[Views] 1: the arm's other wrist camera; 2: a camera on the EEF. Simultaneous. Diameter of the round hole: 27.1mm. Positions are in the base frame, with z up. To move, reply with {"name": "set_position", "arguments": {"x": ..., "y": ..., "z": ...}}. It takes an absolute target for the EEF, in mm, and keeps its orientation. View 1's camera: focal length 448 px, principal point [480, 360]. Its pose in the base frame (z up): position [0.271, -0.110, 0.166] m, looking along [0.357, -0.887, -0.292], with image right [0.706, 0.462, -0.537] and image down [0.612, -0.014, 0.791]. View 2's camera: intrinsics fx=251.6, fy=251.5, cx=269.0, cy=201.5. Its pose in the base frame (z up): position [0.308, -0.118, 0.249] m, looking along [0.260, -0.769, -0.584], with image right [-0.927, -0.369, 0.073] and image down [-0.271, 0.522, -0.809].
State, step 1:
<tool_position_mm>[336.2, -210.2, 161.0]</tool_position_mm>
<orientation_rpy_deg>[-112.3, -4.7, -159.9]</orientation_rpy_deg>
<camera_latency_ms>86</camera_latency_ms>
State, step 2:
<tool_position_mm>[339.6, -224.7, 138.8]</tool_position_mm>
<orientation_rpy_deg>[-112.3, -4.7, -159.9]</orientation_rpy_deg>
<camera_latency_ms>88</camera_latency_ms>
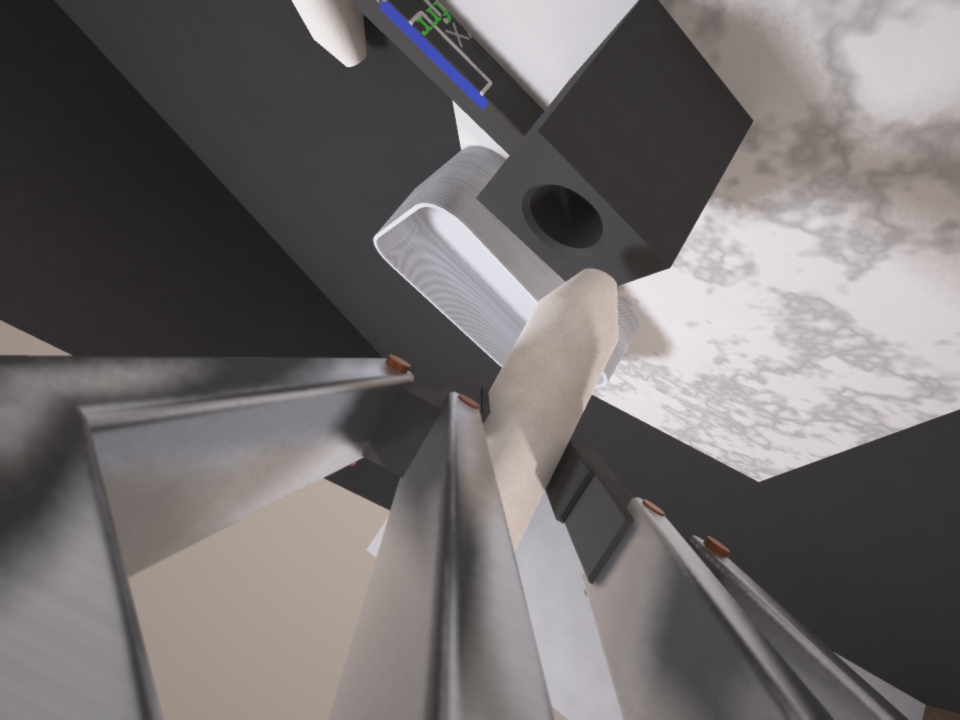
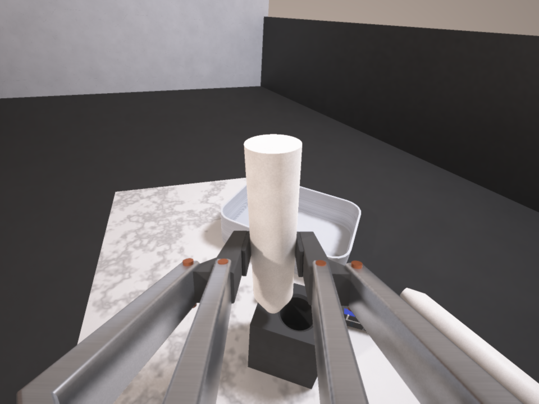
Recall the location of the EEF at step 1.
[336.2, -210.2, 161.0]
